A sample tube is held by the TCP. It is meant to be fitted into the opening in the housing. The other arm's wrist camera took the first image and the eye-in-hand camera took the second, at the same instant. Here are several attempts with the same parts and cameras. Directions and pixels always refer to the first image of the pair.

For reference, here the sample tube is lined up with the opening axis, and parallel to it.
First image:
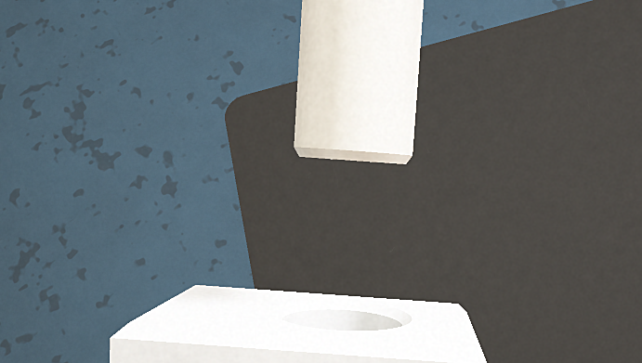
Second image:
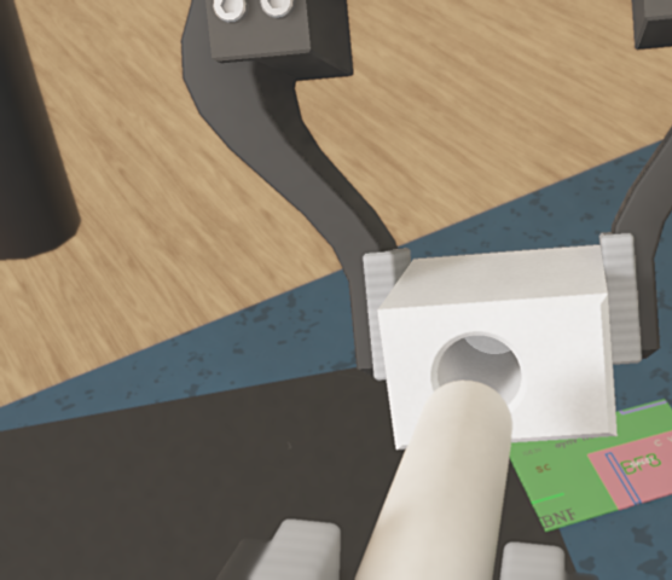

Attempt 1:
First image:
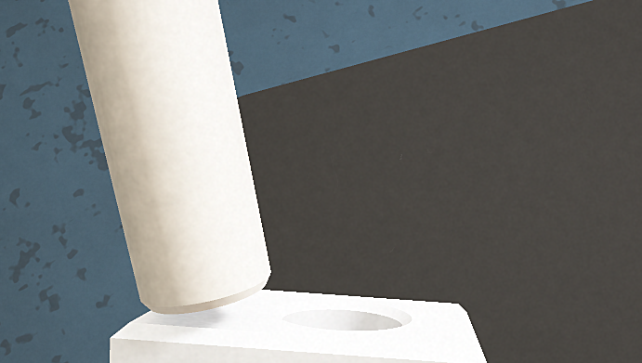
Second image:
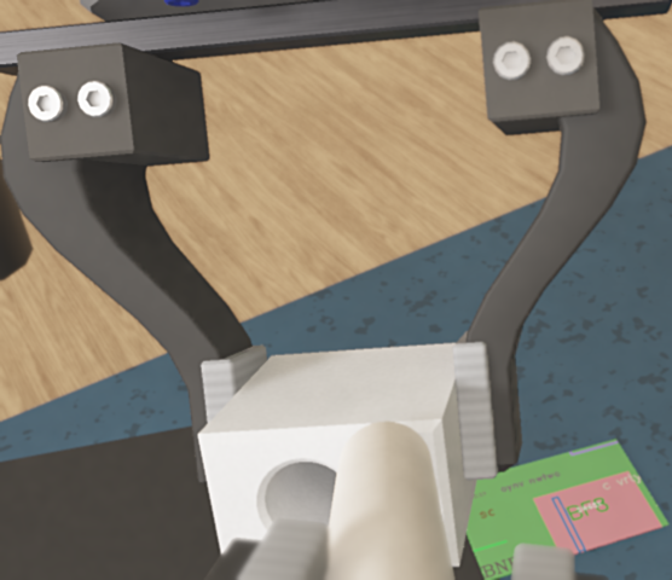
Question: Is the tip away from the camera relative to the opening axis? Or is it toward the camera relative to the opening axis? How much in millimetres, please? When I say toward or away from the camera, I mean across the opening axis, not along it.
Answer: 5.1 mm toward

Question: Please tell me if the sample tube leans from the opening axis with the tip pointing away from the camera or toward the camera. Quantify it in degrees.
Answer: 6 degrees away

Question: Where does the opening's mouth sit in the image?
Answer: (343, 313)

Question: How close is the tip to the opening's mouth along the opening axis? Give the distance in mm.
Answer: 2.8 mm

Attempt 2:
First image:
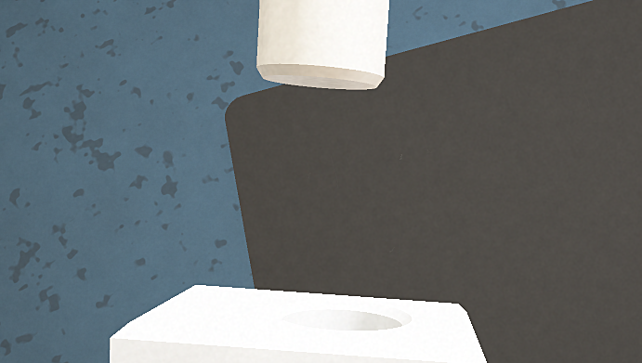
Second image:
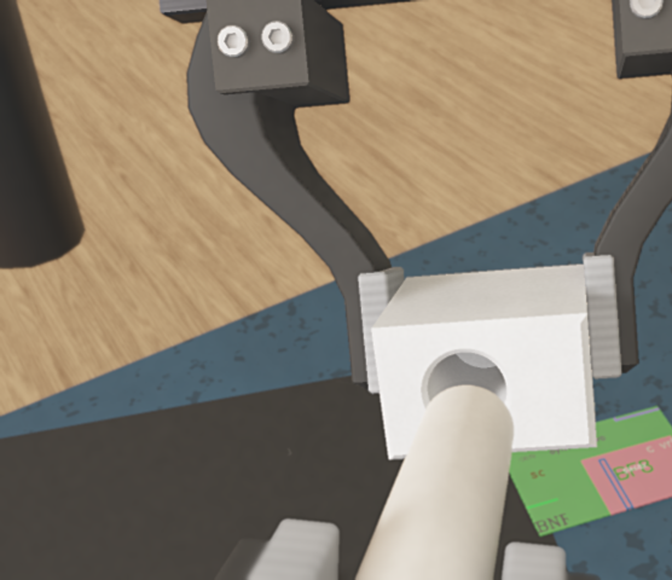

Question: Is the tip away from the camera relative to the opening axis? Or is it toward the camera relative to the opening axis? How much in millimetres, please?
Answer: 4.1 mm toward

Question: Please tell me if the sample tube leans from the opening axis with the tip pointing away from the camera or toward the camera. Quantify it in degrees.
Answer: 1 degree away

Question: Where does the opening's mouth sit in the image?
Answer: (343, 313)

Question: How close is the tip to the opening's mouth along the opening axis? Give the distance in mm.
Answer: 25.3 mm
